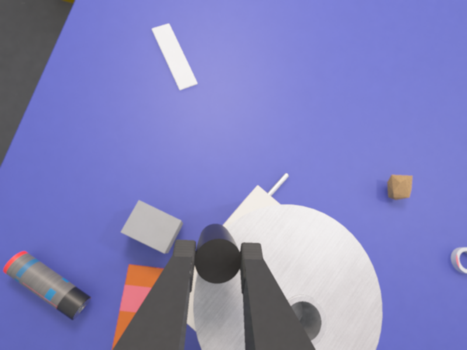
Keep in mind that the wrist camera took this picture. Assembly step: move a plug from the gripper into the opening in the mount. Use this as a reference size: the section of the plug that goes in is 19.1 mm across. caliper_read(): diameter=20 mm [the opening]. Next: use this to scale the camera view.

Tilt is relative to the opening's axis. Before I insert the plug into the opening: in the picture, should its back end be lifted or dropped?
Lifted
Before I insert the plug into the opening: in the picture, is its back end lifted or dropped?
Dropped
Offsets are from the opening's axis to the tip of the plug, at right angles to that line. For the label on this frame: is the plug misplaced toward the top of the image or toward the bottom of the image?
Top
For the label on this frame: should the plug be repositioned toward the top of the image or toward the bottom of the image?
Bottom
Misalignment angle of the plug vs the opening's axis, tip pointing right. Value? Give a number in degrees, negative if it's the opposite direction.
0
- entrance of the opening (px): [303, 321]
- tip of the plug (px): [214, 238]
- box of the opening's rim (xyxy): [284, 301, 321, 342]
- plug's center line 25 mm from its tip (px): [217, 256]
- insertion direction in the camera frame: [-0.11, 0.24, 0.96]
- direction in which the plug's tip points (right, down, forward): [-0.11, -0.12, 0.99]
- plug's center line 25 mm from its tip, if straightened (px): [217, 236]
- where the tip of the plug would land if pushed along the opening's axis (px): [214, 238]
